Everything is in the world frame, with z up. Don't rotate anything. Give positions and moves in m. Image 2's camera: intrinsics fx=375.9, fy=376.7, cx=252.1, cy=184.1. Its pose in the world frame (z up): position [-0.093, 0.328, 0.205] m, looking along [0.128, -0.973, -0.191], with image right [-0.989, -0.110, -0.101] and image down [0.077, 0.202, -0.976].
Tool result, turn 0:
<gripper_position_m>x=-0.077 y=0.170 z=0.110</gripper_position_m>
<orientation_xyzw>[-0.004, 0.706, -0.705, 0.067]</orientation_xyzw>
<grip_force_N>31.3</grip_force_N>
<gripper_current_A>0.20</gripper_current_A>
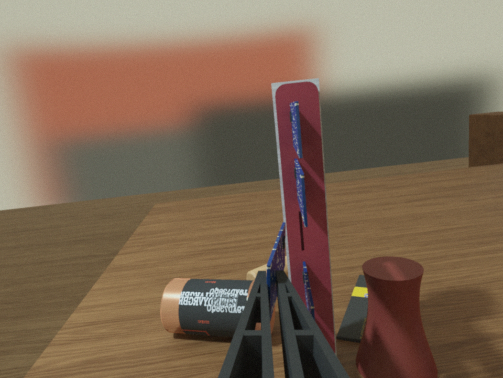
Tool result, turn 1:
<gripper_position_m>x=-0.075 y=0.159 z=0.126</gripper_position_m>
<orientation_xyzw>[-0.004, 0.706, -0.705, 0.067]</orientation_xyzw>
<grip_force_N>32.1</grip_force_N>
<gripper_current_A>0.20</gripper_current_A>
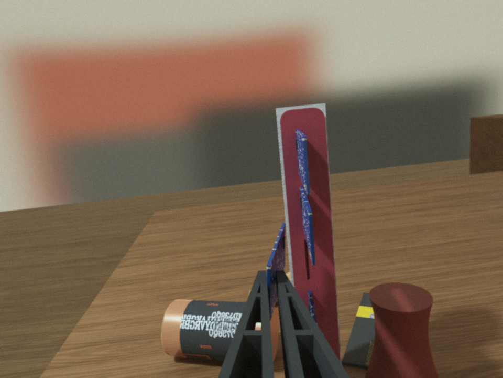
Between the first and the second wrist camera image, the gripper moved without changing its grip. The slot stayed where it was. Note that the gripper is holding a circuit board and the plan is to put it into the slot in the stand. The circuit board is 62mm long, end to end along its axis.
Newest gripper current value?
0.20 A
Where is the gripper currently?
x=-0.075 y=0.159 z=0.126
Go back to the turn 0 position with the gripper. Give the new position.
x=-0.077 y=0.170 z=0.110
